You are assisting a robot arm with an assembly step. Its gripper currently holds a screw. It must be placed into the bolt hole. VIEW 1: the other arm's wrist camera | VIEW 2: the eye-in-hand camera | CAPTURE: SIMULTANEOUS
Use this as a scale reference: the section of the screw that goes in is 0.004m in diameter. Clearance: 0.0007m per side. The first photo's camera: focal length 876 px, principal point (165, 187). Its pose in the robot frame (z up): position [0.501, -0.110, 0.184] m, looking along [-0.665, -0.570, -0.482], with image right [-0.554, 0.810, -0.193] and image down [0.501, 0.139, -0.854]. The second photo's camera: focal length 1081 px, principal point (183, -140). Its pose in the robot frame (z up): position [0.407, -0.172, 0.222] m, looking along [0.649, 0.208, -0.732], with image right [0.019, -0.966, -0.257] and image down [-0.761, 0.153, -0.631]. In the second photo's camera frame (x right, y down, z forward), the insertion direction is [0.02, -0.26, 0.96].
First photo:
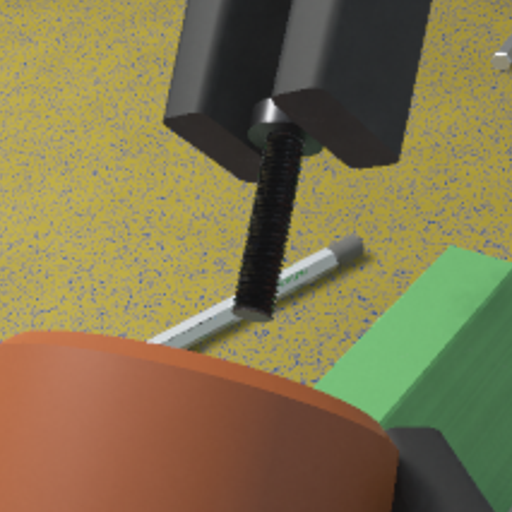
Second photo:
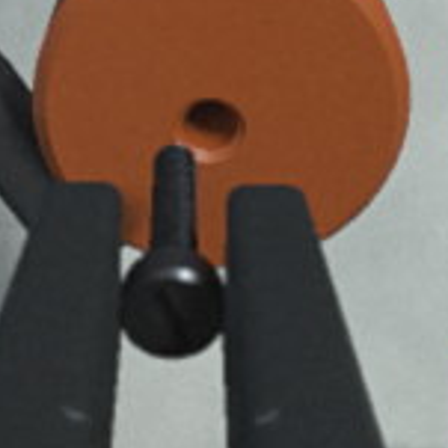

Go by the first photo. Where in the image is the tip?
(251, 316)

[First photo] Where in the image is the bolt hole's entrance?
(213, 397)

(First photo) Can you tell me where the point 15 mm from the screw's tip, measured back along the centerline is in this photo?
(280, 168)

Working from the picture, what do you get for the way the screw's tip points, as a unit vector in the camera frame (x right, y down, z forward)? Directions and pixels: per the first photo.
[-0.22, 0.90, -0.37]

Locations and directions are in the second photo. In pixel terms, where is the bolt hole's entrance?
(209, 130)

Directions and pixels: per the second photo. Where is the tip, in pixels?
(175, 161)

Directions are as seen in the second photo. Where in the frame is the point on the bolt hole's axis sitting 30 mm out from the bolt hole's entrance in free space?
(212, 347)

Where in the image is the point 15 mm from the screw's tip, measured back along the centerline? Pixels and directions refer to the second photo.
(173, 265)

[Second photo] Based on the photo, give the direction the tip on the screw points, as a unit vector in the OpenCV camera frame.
[0.00, -0.26, 0.97]

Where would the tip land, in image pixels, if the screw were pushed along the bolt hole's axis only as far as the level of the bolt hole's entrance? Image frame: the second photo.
(177, 120)

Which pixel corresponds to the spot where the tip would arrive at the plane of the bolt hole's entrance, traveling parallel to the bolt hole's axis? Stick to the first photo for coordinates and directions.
(234, 397)

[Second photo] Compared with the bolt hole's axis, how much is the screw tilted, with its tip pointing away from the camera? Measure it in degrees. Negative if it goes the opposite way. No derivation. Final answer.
0

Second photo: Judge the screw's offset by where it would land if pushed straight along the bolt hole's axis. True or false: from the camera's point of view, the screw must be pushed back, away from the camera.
True

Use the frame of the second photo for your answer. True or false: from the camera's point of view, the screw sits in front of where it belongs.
True

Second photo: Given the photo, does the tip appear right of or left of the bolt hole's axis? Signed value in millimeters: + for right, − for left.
-3

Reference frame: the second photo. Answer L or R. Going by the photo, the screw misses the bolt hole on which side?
L
